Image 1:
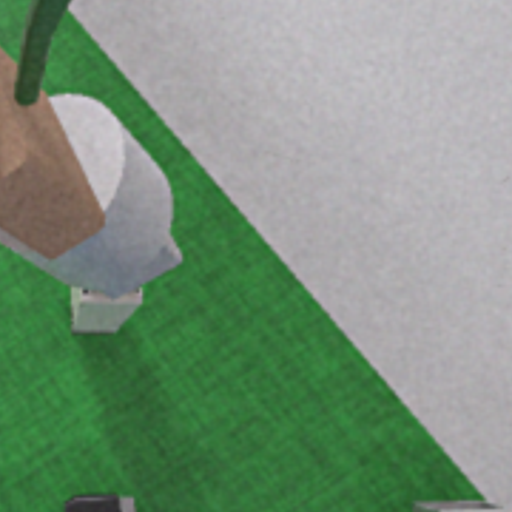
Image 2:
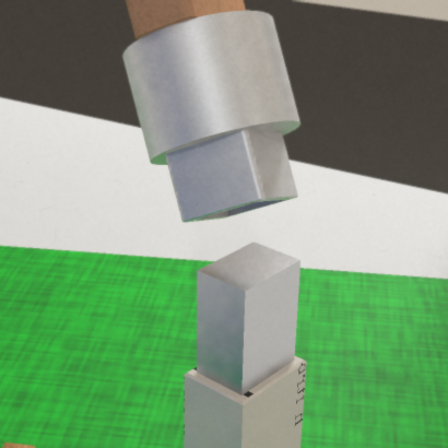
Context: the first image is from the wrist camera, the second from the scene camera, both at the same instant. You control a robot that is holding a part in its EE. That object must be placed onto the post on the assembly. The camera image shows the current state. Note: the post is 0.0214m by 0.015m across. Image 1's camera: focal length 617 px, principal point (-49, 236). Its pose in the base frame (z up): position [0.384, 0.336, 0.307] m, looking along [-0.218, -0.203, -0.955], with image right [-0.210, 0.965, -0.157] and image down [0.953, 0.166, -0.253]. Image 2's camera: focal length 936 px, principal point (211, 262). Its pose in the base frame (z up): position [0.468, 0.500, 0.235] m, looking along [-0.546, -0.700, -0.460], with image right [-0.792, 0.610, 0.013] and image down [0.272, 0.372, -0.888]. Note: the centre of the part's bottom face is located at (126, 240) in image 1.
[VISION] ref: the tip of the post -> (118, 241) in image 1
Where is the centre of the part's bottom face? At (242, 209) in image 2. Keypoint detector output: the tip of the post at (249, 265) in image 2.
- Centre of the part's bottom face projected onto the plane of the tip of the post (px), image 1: (120, 254)
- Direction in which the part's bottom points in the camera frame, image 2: [0.25, 0.97, -0.01]

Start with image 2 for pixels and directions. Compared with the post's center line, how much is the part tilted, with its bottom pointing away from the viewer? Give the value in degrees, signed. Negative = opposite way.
-27.7
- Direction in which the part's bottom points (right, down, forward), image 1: [0.62, 0.37, 0.69]
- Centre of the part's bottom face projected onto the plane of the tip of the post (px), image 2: (240, 270)
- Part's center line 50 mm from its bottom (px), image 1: (21, 150)

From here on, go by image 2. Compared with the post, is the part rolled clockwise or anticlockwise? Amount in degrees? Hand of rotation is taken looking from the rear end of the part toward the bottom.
Anticlockwise, 22.6 degrees

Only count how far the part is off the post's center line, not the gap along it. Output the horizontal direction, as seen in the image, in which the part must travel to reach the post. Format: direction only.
right
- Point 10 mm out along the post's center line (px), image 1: (122, 232)

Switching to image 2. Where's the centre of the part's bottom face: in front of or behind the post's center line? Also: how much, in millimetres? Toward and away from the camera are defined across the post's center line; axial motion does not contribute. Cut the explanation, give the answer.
In front, 3.1 mm
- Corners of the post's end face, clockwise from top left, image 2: (197, 270), (253, 241), (300, 259), (245, 291)
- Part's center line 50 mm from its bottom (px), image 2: (188, 2)
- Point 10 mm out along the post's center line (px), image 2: (251, 227)
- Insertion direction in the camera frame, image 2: [-0.01, 0.89, 0.46]

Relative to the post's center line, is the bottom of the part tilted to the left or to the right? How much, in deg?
Right, 16.5 degrees

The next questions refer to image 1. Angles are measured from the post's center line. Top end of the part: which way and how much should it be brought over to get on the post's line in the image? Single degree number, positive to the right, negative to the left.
29.7°

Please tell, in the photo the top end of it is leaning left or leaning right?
left
